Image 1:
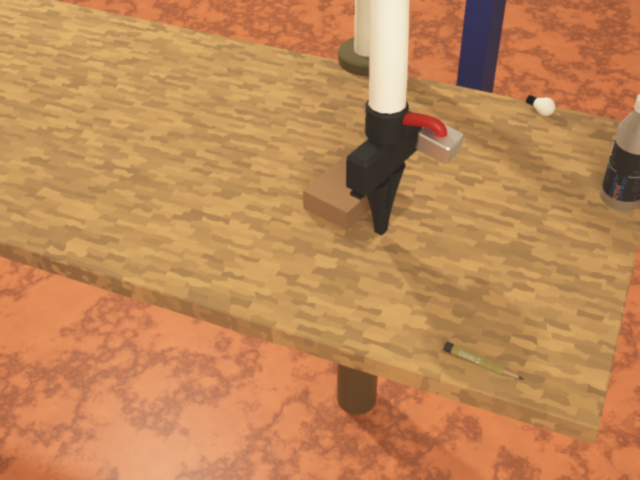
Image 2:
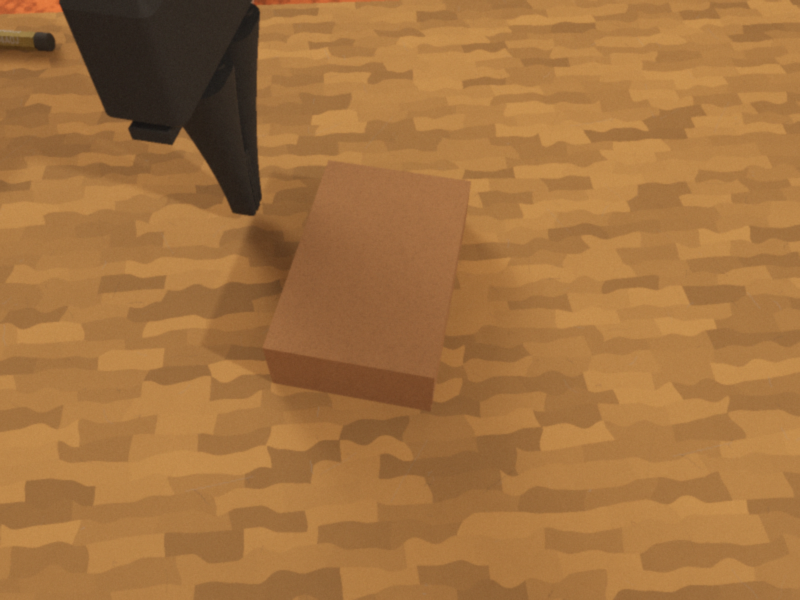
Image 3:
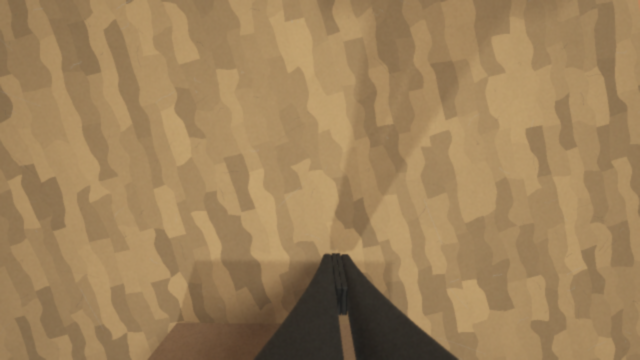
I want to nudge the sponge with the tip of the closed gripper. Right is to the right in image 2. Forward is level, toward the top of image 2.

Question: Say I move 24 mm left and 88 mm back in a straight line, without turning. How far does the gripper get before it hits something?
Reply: All the way
